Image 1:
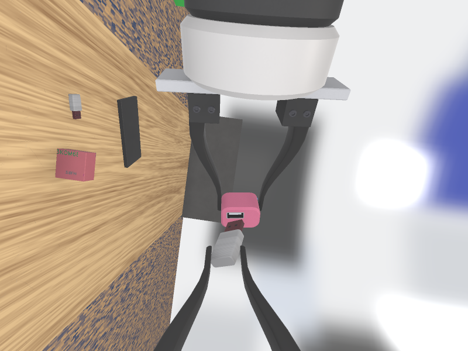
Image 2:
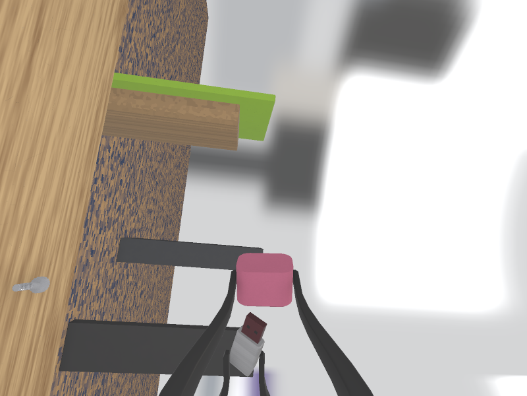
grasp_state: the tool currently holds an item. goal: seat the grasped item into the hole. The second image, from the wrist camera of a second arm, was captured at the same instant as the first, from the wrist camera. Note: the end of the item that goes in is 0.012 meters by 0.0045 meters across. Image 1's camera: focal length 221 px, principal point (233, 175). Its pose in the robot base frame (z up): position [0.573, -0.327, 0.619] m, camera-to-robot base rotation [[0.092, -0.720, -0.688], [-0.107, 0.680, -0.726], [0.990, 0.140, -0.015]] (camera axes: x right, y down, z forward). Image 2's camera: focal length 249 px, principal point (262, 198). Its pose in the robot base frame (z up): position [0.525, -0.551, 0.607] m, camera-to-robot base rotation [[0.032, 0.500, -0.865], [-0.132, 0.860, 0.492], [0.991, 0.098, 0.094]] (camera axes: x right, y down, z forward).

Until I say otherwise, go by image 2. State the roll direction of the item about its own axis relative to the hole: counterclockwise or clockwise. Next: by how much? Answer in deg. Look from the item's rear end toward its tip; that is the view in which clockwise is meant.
counterclockwise, 28 degrees
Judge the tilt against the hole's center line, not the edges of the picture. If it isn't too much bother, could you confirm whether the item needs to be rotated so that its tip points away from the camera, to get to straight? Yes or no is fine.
Yes
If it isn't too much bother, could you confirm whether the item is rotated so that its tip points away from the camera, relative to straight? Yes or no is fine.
No
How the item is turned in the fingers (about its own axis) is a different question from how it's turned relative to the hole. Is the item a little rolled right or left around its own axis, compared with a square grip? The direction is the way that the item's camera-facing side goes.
left
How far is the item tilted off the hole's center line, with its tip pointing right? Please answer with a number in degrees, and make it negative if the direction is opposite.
+16
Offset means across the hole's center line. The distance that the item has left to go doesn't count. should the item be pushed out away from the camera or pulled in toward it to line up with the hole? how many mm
pushed out away from the camera, 2.2 mm
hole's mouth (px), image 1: (235, 215)
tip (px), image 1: (236, 222)
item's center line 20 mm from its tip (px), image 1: (228, 243)
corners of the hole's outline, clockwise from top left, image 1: (227, 212), (243, 212), (243, 217), (227, 218)
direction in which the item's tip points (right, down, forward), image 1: [0.25, -0.49, 0.84]
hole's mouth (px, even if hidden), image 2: (256, 300)
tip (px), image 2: (256, 319)
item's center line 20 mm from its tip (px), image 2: (247, 345)
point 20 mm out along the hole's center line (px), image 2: (256, 329)
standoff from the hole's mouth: 11.2 mm
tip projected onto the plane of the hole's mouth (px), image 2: (256, 302)
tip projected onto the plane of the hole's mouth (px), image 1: (235, 213)
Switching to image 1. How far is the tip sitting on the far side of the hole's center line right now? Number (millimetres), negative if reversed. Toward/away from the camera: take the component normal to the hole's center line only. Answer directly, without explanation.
-2.2
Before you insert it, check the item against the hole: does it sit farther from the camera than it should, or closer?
Closer
